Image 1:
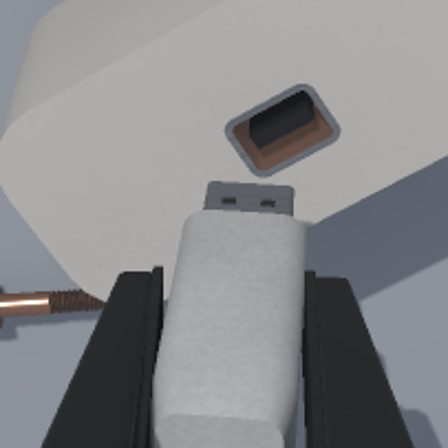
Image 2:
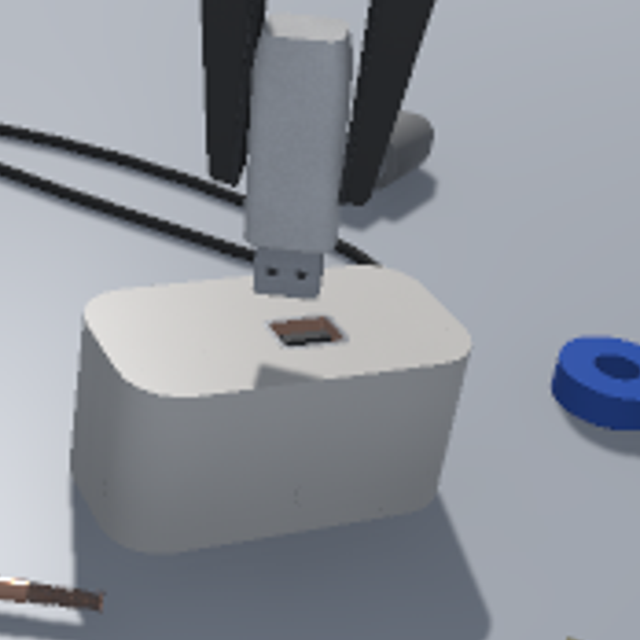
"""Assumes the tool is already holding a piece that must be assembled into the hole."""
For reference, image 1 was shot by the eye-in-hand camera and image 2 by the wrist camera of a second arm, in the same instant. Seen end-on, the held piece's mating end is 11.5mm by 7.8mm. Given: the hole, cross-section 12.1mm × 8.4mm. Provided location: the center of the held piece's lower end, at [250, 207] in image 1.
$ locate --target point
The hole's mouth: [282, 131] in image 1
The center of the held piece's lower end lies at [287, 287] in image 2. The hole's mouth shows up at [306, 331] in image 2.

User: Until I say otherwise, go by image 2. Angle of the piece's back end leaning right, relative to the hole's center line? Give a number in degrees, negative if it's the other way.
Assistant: -4.8

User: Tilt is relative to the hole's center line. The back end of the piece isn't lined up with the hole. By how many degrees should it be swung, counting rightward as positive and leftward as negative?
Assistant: +4.8°

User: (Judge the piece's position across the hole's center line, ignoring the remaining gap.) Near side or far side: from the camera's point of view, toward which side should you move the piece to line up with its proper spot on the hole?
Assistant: Far side

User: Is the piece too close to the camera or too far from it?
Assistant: Too close

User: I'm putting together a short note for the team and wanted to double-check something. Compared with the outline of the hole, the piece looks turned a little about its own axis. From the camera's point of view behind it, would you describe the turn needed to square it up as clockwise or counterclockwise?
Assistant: Counterclockwise

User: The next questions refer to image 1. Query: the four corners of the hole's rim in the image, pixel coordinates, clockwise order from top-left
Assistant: [229, 128], [304, 87], [335, 133], [260, 173]

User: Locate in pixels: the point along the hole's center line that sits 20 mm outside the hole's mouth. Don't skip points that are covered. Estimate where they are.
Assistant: [287, 209]

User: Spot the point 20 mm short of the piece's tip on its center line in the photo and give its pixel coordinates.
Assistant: [238, 297]

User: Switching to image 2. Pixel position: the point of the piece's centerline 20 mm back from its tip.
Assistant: [295, 183]

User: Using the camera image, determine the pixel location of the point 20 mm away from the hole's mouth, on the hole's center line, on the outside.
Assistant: [323, 234]

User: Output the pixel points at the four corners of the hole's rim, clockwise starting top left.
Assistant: [266, 323], [325, 316], [346, 340], [286, 347]

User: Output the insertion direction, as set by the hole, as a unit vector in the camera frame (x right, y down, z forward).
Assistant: [-0.12, 0.84, 0.54]

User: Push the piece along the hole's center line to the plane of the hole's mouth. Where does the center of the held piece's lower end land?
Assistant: [278, 341]

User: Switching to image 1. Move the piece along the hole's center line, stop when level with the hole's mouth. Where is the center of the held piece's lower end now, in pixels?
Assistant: [249, 163]
